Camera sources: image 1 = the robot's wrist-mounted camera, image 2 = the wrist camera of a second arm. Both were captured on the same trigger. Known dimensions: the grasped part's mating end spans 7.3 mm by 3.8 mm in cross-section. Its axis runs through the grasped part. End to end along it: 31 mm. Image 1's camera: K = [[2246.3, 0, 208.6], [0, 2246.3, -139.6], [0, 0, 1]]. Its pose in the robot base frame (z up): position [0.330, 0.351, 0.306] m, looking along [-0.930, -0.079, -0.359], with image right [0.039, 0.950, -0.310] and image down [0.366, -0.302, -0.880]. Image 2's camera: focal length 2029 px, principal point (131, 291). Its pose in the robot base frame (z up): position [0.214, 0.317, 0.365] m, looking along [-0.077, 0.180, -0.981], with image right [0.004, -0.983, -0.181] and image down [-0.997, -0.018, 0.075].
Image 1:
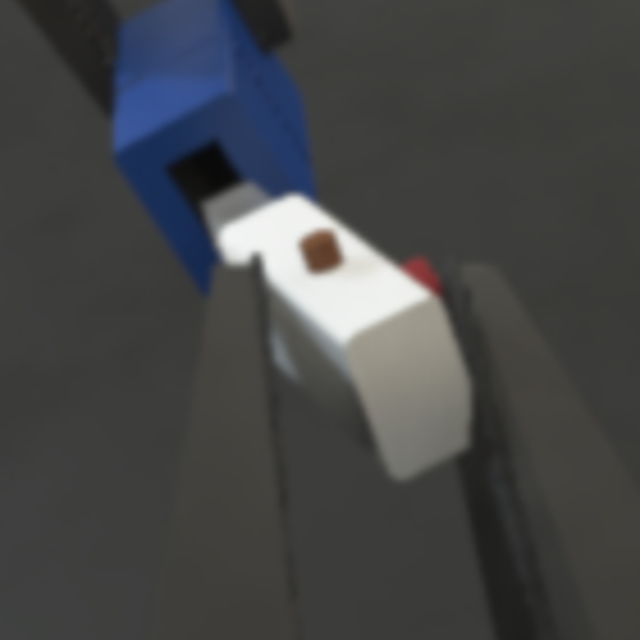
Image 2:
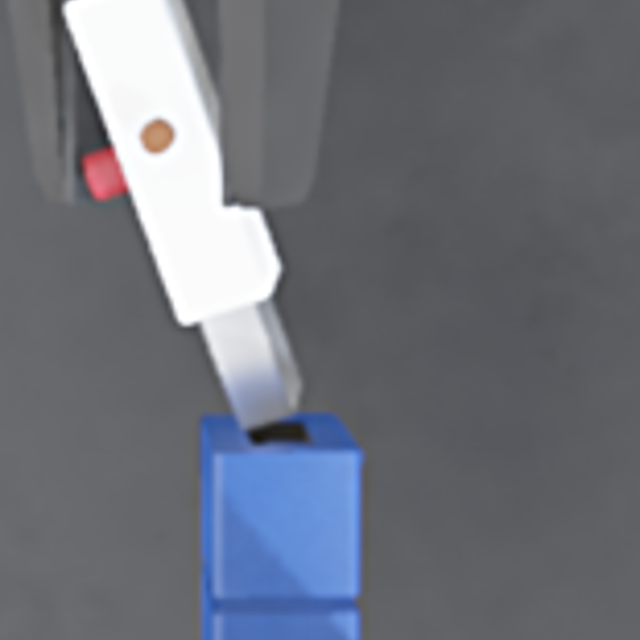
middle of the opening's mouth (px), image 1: (218, 196)
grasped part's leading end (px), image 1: (241, 238)
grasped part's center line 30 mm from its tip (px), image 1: (407, 382)
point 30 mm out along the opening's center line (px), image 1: (231, 437)
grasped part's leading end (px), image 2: (272, 408)
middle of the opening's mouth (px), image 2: (277, 432)
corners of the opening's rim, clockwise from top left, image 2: (241, 421), (302, 421), (315, 444), (250, 445)
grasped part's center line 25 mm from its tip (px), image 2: (149, 70)
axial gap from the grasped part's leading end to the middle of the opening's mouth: 1 mm
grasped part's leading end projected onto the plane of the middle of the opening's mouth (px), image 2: (272, 423)
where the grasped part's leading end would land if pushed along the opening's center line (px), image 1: (241, 231)
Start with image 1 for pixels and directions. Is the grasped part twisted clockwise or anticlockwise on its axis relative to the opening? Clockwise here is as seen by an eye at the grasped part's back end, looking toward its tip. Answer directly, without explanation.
clockwise
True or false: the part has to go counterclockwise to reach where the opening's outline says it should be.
True.
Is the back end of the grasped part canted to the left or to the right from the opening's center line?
right
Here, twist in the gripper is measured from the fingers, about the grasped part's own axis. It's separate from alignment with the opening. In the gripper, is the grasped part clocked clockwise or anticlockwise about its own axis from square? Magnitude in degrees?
anticlockwise, 22°
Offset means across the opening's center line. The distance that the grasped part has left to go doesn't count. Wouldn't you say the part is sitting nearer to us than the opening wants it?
No
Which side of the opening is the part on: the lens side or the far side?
the far side
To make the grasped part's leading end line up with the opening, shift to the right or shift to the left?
left
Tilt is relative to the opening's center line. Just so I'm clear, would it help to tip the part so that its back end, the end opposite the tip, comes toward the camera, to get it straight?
No
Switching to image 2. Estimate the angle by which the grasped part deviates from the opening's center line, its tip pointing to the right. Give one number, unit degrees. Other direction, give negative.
20
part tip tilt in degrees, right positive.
20
